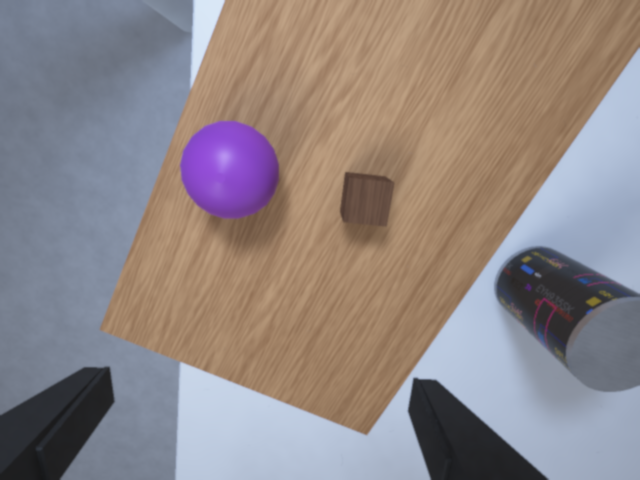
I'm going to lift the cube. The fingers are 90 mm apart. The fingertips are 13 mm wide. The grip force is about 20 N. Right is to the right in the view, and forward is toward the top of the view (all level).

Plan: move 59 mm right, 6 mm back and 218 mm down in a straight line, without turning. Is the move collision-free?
Yes
